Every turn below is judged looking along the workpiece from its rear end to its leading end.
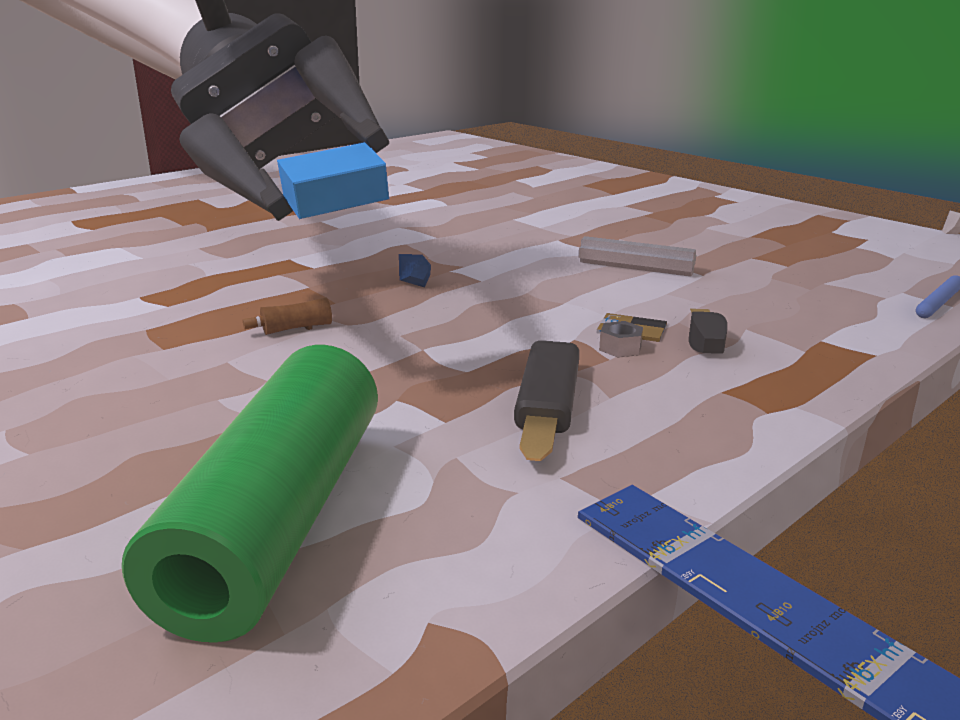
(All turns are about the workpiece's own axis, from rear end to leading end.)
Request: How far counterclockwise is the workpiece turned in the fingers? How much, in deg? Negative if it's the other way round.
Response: 24.0

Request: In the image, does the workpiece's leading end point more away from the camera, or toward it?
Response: toward

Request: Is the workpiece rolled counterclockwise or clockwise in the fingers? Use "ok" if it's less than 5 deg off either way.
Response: counterclockwise
